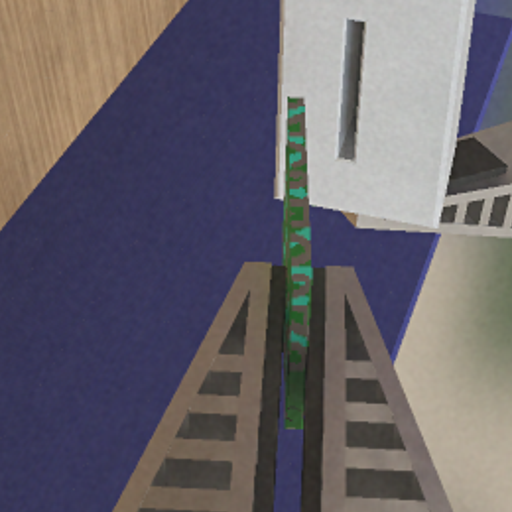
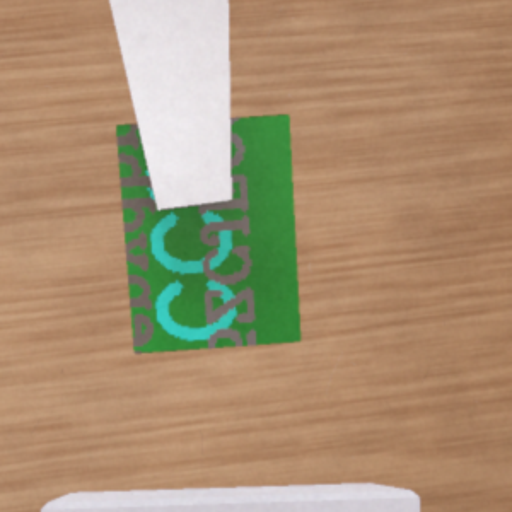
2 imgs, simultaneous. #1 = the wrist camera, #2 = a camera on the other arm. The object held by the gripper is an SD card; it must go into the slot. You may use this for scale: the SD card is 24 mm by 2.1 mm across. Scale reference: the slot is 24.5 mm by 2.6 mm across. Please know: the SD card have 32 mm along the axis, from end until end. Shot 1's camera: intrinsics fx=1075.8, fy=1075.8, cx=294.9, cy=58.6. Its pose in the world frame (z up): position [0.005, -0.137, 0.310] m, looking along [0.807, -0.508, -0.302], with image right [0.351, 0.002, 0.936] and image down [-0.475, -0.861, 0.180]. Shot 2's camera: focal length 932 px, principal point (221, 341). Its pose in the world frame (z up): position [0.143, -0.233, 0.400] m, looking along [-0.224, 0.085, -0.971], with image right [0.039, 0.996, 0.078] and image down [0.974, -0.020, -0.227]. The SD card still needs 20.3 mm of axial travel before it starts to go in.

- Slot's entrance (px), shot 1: (349, 93)
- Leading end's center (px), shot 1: (292, 169)
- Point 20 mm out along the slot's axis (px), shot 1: (319, 172)
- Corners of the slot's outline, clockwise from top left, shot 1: (346, 20), (363, 22), (353, 162), (336, 159)
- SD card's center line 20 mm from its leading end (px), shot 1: (295, 278)
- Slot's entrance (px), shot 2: (223, 491)
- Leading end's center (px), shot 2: (217, 347)
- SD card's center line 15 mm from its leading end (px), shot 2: (210, 242)
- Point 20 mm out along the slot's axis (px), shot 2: (219, 346)
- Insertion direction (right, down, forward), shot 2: [0.03, 0.99, -0.11]
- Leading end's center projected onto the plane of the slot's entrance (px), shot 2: (221, 490)
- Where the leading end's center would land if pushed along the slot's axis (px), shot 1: (326, 90)
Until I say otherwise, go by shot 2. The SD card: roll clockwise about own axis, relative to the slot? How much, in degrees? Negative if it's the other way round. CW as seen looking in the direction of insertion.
0
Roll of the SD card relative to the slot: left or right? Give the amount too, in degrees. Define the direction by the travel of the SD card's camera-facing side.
0°
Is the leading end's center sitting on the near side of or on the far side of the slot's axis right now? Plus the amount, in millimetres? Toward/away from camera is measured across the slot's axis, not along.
3.5 mm to the far side
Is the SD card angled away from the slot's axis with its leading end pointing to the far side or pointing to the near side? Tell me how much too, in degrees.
15° to the far side
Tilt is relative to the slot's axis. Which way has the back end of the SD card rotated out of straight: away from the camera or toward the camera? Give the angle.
Toward the camera, 15°
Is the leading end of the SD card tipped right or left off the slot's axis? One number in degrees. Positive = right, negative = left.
2
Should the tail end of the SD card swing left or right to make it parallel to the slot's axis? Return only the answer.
Right
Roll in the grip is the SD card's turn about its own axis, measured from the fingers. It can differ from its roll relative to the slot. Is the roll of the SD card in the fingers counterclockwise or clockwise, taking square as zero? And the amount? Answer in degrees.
0°
